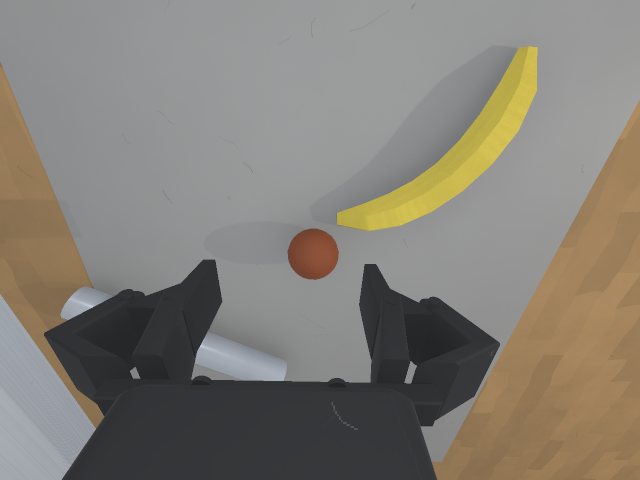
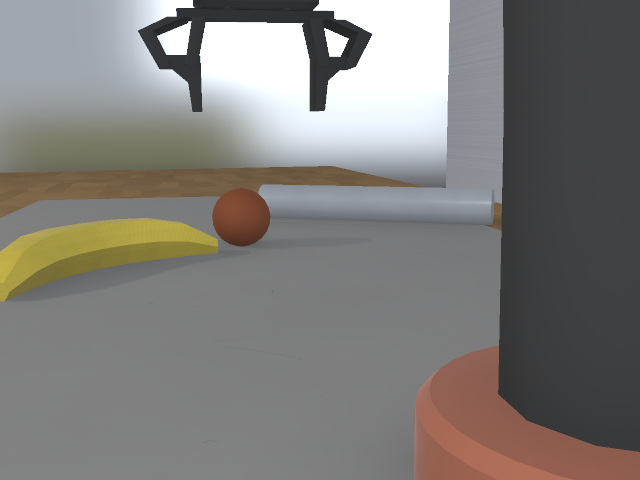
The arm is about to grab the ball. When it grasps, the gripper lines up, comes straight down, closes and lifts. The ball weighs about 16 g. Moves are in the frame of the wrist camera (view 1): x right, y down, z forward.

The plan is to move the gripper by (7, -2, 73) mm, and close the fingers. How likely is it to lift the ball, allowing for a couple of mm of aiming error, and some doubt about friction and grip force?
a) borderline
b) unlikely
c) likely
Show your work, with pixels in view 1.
Open fingertips: (266, 263) and (355, 265)
Their height above the table: 19 mm
Way in: clear.
The fingers overlap it by 18 mm from their tips.
Width at the pads: 36 mm
Once gripped, the pads press on it head-on.
Weight: about 16 g
Center of mass: (313, 253), 7 mm horizontally from the middle of where it's gripped
The pads can hold that.
Answer: c

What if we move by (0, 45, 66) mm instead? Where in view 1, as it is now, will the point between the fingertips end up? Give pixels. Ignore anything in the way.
(301, 331)

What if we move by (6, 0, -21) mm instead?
(299, 292)
